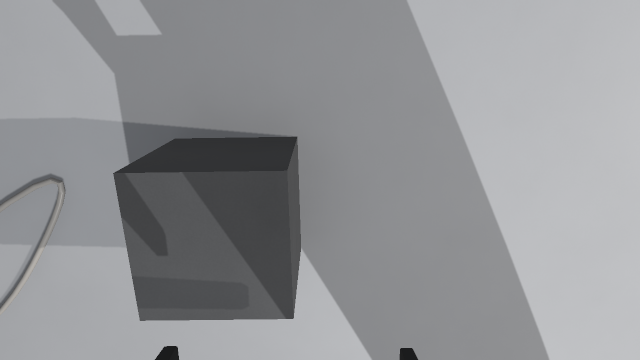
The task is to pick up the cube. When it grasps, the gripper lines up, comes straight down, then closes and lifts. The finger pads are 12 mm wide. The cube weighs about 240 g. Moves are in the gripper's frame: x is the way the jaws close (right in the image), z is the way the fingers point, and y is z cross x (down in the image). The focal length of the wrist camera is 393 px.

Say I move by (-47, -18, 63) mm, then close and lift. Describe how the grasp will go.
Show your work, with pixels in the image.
Open fingertips: (121, 228) and (276, 230)
Their height above the table: 34 mm
Way in: a finger hits the cube at (269, 272).
Answer: A finger hits the cube on the way in.
